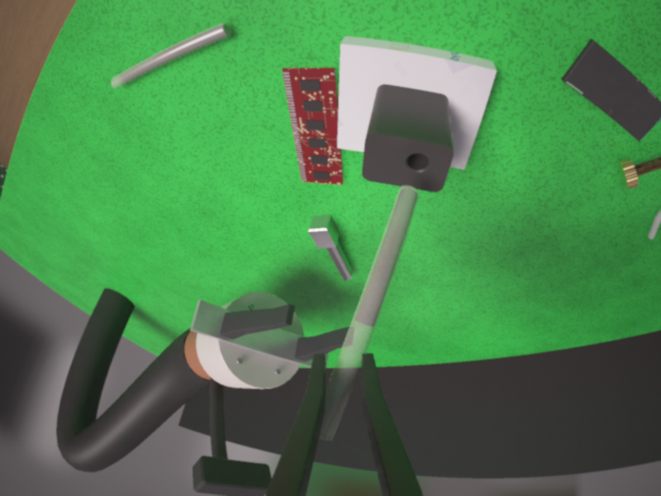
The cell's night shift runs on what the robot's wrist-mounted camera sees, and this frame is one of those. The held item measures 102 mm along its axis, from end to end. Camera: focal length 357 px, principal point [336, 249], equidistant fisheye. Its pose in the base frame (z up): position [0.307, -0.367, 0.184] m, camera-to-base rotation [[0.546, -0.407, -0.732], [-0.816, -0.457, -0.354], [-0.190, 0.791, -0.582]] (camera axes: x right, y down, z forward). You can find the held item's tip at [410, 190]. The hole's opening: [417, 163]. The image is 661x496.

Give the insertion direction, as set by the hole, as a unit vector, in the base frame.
[0.00, 0.00, -1.00]

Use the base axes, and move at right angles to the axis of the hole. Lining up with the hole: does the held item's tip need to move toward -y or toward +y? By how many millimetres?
-y, 0.5 mm

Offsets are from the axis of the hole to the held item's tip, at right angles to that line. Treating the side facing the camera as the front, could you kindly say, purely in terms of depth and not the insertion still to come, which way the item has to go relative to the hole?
Toward the front

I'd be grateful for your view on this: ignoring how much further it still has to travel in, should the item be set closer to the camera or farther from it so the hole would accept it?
closer

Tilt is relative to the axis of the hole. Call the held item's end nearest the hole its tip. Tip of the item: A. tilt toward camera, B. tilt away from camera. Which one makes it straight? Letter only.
B

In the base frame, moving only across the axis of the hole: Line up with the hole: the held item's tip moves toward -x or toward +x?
+x

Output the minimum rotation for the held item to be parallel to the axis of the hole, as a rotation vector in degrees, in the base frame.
[-2, 22, 0]

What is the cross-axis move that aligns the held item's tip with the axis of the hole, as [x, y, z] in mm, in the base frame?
[3.4, -0.5, 0.0]

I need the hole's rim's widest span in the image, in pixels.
22 px

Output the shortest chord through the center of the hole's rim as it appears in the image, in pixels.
17 px

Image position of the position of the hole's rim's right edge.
[428, 163]

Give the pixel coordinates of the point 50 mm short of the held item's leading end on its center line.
[370, 305]

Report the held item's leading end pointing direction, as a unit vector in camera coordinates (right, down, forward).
[0.35, -0.90, 0.25]

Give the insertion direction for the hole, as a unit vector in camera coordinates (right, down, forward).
[0.19, -0.79, 0.58]

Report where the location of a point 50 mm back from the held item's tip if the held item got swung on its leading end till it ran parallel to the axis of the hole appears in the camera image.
[400, 296]

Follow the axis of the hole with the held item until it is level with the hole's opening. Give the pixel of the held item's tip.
[411, 166]
